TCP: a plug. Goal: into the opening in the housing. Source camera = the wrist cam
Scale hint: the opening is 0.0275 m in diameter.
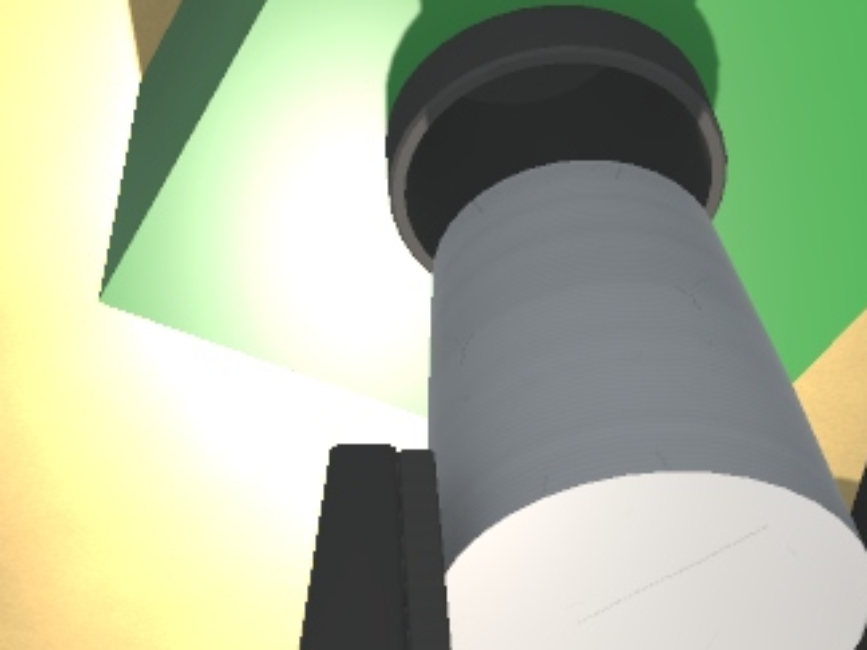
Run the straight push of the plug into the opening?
Yes. It's lined up and straight, so push it straight in.
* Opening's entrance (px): x=557, y=189
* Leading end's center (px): x=575, y=272
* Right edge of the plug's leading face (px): x=718, y=245
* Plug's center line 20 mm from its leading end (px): x=617, y=465
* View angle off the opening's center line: 40°
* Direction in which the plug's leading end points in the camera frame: [0.00, -0.55, 0.84]
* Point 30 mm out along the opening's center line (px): x=616, y=454
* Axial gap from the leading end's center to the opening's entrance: 10.8 mm
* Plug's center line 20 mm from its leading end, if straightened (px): x=617, y=464
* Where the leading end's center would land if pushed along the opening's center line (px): x=556, y=190
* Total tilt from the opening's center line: 0°
